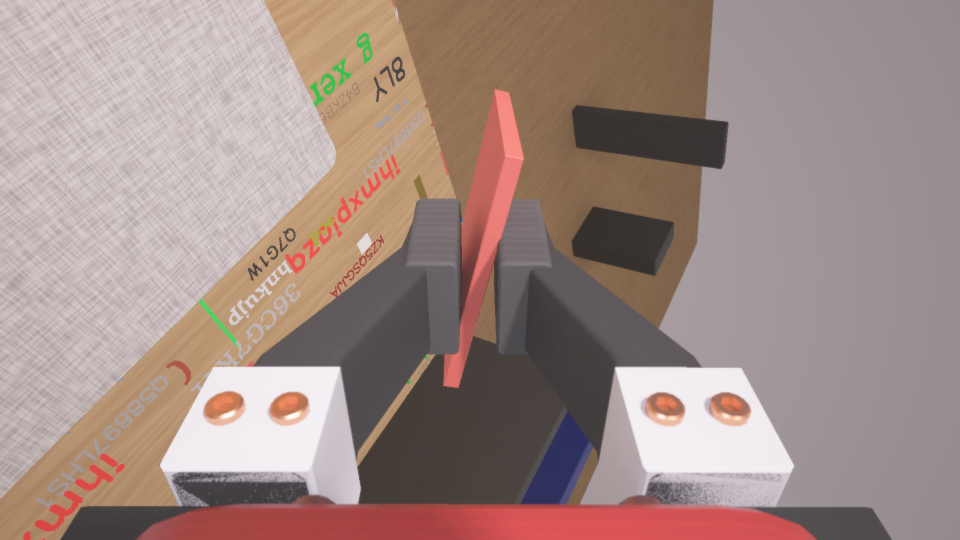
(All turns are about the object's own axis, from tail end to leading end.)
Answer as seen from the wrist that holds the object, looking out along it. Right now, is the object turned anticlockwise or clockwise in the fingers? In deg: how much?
12.7° clockwise
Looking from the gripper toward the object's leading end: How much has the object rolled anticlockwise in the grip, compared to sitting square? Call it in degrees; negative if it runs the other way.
-12.7
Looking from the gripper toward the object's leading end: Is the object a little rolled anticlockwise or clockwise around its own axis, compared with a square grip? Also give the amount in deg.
12.7° clockwise
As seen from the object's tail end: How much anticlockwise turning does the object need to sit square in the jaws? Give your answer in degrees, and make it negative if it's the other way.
12.7
